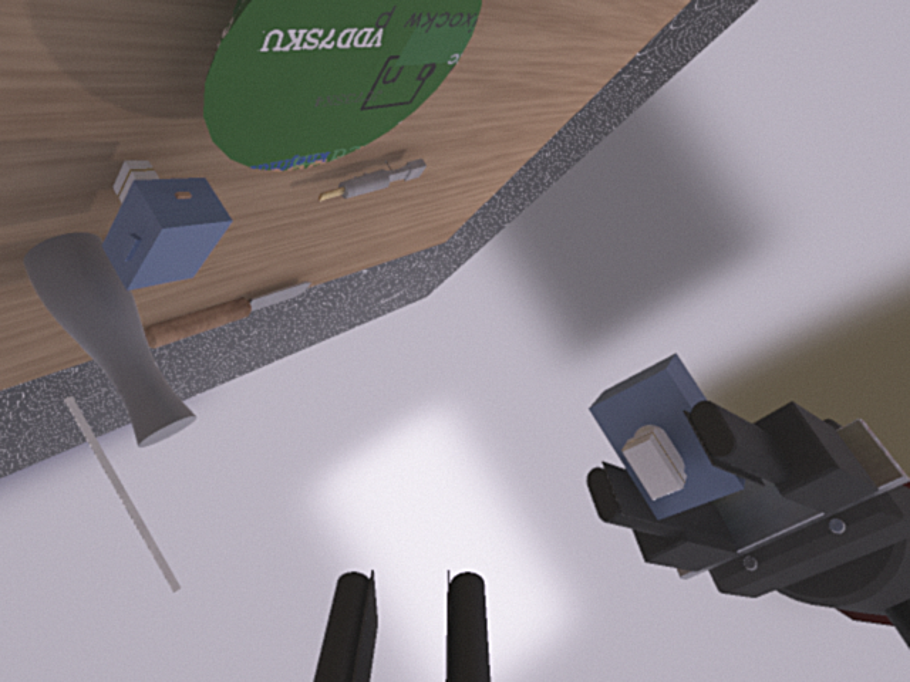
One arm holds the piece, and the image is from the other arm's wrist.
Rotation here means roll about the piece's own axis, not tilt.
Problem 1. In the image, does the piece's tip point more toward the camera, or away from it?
toward

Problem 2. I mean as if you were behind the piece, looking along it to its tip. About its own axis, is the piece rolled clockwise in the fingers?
no

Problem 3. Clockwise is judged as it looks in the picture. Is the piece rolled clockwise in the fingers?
yes

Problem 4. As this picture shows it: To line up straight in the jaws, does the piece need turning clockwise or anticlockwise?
anticlockwise

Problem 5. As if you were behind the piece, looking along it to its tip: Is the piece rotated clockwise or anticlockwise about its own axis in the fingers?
anticlockwise
